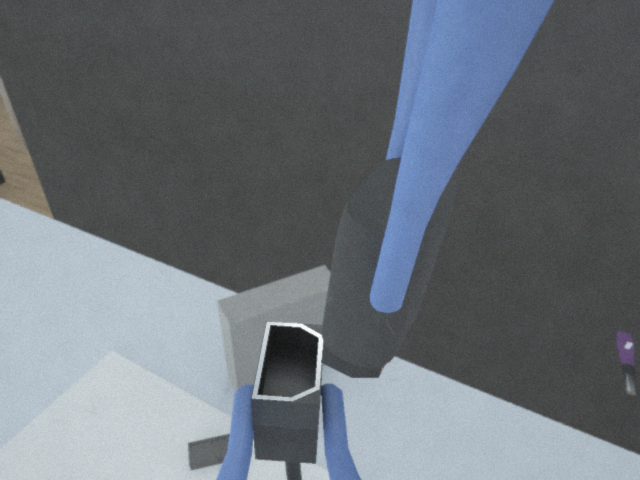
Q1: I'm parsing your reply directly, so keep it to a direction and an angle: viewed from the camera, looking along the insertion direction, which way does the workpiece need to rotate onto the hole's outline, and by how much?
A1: counterclockwise 24°
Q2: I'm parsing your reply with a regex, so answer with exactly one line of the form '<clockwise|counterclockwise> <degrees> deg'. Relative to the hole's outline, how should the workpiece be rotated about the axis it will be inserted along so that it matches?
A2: counterclockwise 24 deg
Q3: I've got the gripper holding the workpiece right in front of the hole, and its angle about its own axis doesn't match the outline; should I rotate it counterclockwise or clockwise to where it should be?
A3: Rotate it 24° counterclockwise.
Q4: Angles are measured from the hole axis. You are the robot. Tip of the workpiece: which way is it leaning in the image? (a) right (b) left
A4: b
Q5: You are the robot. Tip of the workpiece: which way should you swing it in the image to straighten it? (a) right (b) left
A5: a
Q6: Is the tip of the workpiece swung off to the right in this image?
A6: No.
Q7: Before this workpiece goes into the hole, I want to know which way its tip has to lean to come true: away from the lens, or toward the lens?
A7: Toward the lens
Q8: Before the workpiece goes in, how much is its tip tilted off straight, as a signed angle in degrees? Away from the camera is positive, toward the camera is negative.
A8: +3°
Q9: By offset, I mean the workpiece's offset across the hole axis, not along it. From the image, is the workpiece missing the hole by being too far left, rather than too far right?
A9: No
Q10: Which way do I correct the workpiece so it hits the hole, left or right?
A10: left
